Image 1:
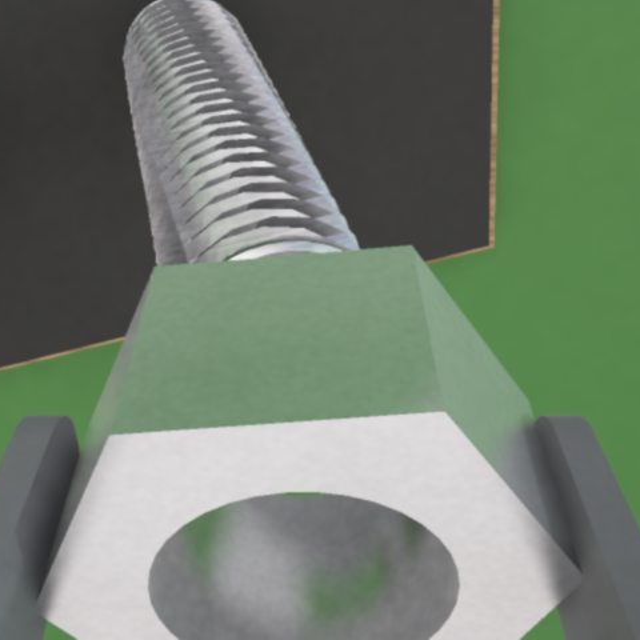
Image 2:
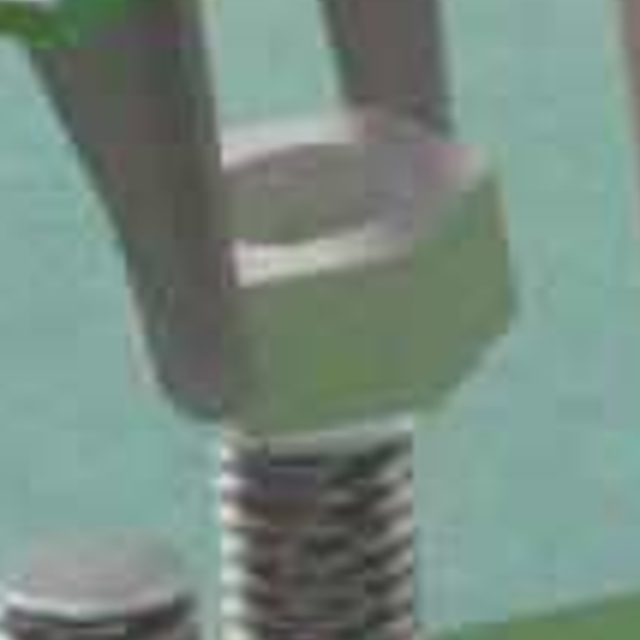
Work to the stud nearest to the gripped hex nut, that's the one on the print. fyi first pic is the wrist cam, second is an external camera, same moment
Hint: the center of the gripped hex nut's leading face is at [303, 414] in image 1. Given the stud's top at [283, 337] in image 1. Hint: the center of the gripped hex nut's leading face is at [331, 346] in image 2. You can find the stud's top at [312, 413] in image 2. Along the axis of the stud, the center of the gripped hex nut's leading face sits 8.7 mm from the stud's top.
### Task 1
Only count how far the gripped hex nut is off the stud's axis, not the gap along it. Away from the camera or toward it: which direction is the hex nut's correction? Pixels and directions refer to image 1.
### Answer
Toward the camera.

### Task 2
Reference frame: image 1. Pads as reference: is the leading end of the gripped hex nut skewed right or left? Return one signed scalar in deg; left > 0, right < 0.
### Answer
0

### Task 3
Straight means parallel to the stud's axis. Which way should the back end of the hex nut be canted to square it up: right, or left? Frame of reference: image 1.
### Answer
It should be canted right.

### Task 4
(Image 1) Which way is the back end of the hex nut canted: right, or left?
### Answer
It's canted left.

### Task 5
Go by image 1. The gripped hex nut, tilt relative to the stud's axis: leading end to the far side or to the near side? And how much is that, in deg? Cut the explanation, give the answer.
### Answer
3 degrees to the far side

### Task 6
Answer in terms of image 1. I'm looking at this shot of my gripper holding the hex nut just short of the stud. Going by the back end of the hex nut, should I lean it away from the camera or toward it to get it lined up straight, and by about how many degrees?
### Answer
Away from the camera, 3°
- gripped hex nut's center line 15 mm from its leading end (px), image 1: [303, 538]
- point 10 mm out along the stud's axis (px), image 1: [306, 400]
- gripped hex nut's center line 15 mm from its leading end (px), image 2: [309, 234]
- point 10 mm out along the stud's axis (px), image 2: [308, 332]
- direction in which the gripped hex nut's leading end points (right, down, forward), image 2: [0.22, 0.91, 0.35]
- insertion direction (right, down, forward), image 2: [0.07, 0.98, 0.19]
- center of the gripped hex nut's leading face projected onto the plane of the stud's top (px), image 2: [334, 417]
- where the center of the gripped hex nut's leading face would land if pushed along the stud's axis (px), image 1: [285, 359]
